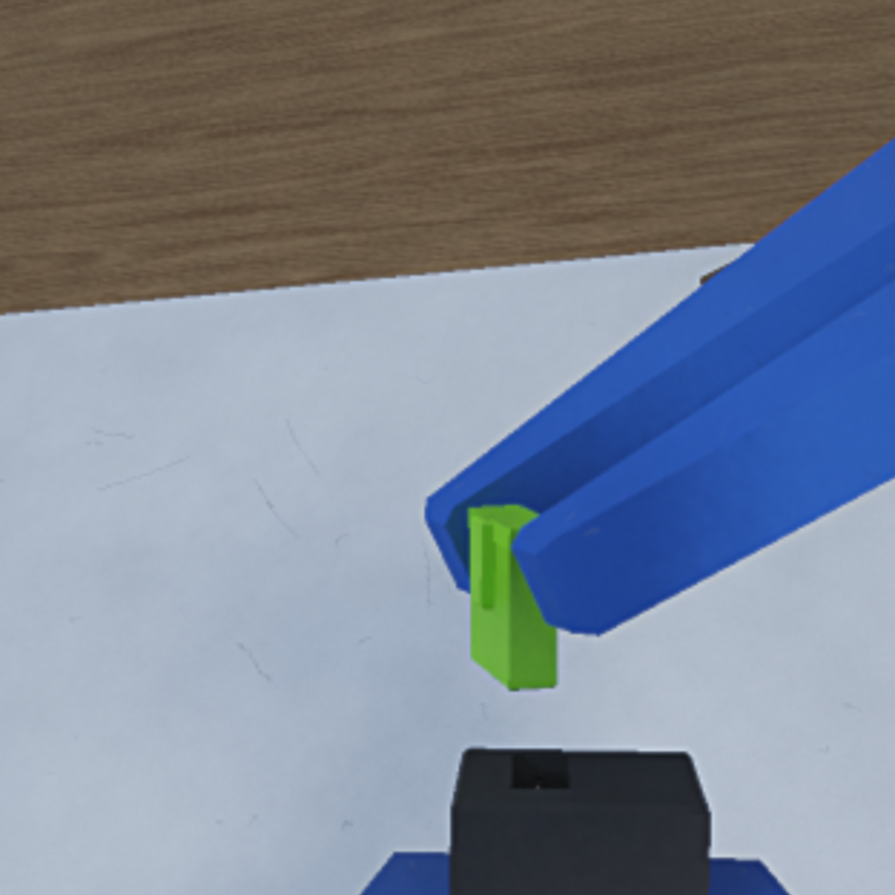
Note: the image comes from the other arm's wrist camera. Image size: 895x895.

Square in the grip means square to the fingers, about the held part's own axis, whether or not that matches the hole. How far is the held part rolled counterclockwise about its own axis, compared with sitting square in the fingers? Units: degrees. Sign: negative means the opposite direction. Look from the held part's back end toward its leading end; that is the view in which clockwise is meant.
-11.5

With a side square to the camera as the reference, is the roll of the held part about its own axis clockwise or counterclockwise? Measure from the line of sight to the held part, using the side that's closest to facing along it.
counterclockwise

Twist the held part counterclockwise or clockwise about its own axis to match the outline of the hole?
clockwise

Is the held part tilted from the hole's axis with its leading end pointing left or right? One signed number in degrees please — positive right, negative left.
0.2

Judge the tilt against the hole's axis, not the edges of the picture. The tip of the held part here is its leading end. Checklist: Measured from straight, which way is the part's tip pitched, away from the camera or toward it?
The tip is pitched 3.3° away from the camera.
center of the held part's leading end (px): [512, 674]
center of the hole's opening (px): [539, 771]
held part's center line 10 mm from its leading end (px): [513, 576]
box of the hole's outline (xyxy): [509, 754, 569, 789]
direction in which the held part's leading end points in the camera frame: [-0.01, 0.97, 0.23]
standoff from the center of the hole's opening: 10.0 mm
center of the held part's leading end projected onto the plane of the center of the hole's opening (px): [511, 771]
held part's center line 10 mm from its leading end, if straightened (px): [514, 575]
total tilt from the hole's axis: 3.3°
